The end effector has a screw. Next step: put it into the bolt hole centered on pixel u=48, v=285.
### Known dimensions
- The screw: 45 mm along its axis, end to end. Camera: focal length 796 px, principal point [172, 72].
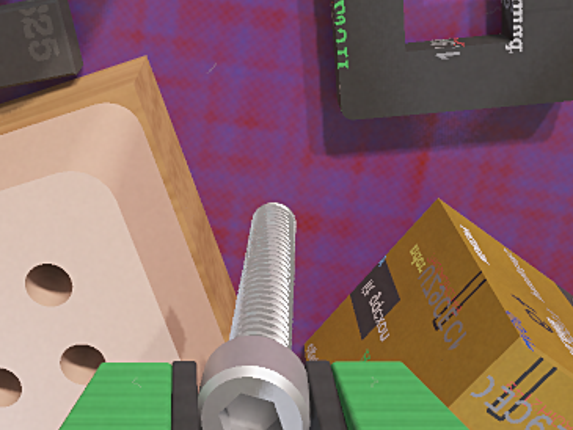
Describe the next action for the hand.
Swing the screw's back end 6° to the right and 4° further from the camera, pivoting on its leading end. Shift the screw 30.1 mm to the left and 23.1 mm further from the camera. Then slide it straight in.

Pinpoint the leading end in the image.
[274, 222]

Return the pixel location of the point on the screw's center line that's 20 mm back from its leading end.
[266, 287]

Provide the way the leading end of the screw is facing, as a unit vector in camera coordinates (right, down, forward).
[0.16, -0.18, 0.97]

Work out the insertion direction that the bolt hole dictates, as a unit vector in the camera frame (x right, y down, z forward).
[0.07, -0.26, 0.96]

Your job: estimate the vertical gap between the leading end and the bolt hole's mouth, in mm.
10.5

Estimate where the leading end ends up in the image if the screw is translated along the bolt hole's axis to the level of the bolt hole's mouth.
[270, 190]
